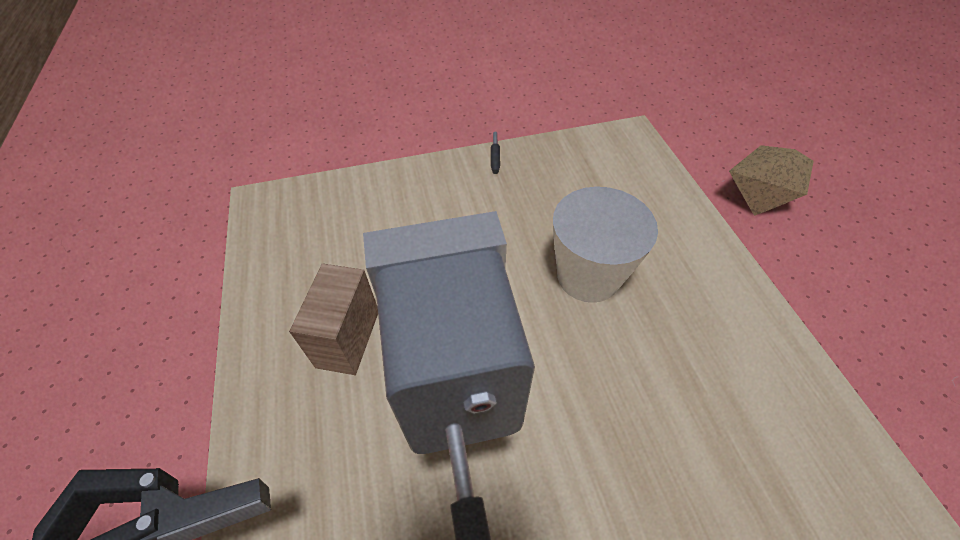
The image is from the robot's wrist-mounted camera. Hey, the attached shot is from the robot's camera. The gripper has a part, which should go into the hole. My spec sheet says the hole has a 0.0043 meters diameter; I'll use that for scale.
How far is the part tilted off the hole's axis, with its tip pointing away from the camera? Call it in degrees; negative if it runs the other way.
3
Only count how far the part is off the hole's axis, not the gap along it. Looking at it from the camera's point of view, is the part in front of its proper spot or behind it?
front
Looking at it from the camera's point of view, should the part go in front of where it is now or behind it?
behind
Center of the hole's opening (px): [481, 407]
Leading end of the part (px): [452, 425]
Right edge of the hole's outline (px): [487, 406]
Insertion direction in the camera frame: [-0.21, -0.79, 0.58]
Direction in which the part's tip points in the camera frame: [-0.21, -0.76, 0.61]
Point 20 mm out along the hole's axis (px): [495, 472]
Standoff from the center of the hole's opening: 13.4 mm
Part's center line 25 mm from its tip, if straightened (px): [472, 537]
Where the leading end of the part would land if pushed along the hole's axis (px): [444, 376]
